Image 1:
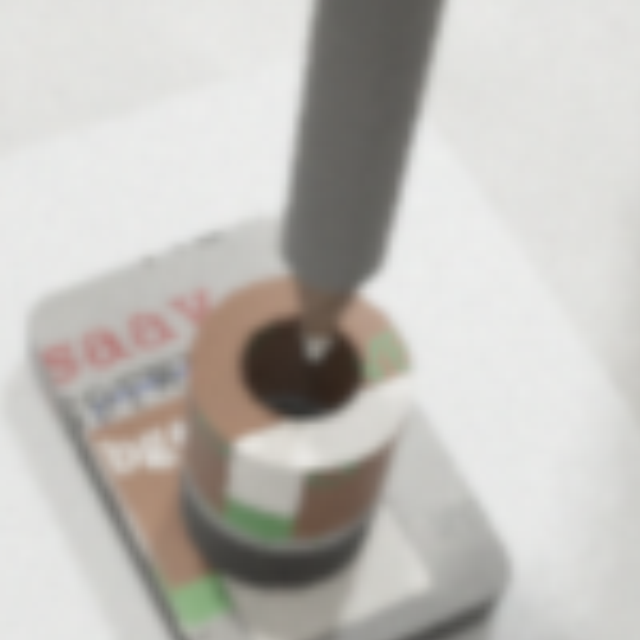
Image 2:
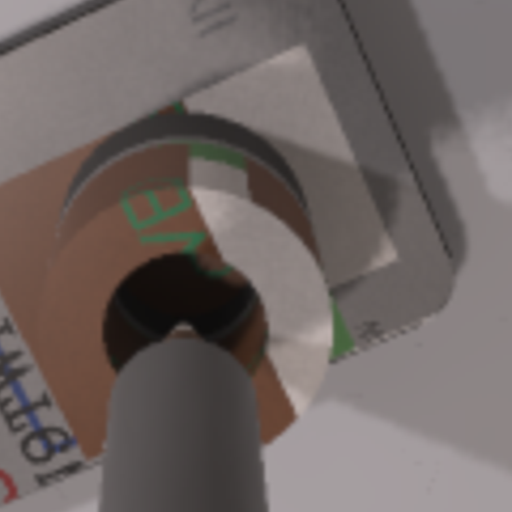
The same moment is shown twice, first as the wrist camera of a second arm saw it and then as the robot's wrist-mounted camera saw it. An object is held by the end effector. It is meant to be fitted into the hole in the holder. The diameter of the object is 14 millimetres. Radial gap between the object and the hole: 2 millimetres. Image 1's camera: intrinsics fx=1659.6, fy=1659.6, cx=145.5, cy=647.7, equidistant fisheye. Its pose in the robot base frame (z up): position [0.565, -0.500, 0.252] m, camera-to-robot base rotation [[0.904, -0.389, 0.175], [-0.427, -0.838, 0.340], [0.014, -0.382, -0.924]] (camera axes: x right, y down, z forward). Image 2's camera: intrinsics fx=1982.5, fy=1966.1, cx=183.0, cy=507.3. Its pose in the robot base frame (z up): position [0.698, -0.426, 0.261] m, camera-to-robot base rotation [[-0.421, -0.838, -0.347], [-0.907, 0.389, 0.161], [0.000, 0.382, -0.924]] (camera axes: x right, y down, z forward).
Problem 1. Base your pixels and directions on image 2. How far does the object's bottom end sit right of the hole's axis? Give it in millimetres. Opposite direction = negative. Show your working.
Leading end at (183, 330), hole at (185, 332)
Gap along the axis ≈ 3.5 mm
Pushed straight in, it lands at (183, 320)
Its miss has a component of 1.9 px left
Scale that way ≈ 9.28 px/mm
Offset = 1.9 / 9.28 = 0.2 mm
Answer: -0.2
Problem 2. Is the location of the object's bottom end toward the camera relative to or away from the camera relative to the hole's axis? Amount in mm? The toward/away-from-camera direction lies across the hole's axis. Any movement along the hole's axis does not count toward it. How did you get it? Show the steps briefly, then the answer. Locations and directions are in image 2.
Image 2: leading end at (183, 330), hole at (185, 332)
Image 1: leading end at (313, 353), hole at (302, 367)
Let g be the gap along the axis, d the offset away from image 2's camera, and s the offset to the right in image 2
s ≈ -0.2 mm
In image 2 it looks -0.2 mm out along the axis: 0.3 g + 0.95 d = -0.2
In image 1 it looks 2.3 mm out along the axis: 0.54 g - 0.17 d - 0.82 s = 2.3
Solving: g = 3.5 mm, d = -1.3 mm
Answer: Toward, 1.3 mm
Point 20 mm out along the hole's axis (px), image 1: (317, 286)
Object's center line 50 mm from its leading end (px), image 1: (357, 117)
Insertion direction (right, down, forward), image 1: [-0.01, 0.38, 0.92]
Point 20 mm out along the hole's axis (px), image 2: (185, 392)
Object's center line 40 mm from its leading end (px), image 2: (183, 466)
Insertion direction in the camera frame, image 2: [0.00, -0.38, 0.92]
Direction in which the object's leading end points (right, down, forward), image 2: [0.00, -0.38, 0.92]
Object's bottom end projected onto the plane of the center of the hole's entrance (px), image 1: (311, 366)
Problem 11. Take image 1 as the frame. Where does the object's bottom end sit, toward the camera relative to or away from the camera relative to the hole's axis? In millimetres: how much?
Away, 0.5 mm
